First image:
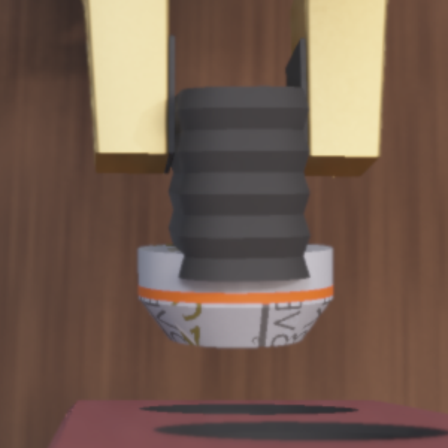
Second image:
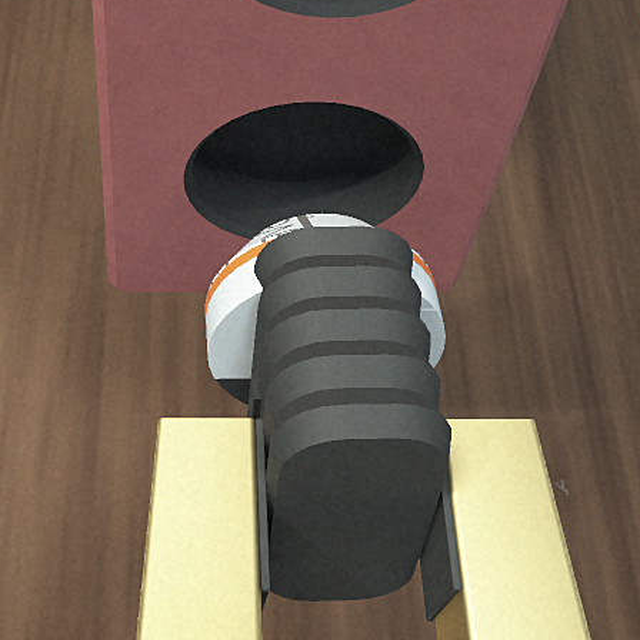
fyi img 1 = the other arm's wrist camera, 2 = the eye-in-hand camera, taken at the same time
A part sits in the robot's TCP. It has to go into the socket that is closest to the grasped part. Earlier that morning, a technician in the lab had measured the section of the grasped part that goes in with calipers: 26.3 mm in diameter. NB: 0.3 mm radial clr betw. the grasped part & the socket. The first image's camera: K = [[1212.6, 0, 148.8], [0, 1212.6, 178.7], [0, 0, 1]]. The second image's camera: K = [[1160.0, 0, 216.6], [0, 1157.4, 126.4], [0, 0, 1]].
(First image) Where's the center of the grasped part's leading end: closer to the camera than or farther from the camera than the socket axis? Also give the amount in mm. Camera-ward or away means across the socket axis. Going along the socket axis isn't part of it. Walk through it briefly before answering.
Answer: The first image: leading end at (235, 337), socket at (248, 408)
The second image: leading end at (314, 265), socket at (303, 178)
Let g be the gap along the axis, d the offset away from the first image's camera, and s the offset to the right in the first image
s ≈ -1.7 mm
In the first image it looks 9.5 mm out along the axis: 1.0 g + 0.05 d = 9.5
In the second image it looks 10.4 mm out along the axis: 0.81 g + 0.57 d - 0.16 s = 10.4
Solving: g = 9.3 mm, d = 4.6 mm
Final answer: 4.6 mm farther

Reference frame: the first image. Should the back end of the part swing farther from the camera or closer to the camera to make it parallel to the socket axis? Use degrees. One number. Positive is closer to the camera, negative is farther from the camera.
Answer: -8

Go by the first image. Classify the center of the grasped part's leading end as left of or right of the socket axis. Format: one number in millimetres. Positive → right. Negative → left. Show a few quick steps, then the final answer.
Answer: Leading end at (235, 337), socket at (248, 408)
Gap along the axis ≈ 9.3 mm
Pushed straight in, it lands at (235, 407)
Its miss has a component of 12.5 px left
Scale that way ≈ 7.51 px/mm
Offset = 12.5 / 7.51 = 1.7 mm
Final answer: -1.7
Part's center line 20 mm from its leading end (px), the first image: (234, 191)
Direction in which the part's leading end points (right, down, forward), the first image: [0.01, 1.00, 0.01]
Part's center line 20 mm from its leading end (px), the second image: (334, 411)
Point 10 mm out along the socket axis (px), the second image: (309, 249)
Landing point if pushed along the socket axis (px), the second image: (308, 201)
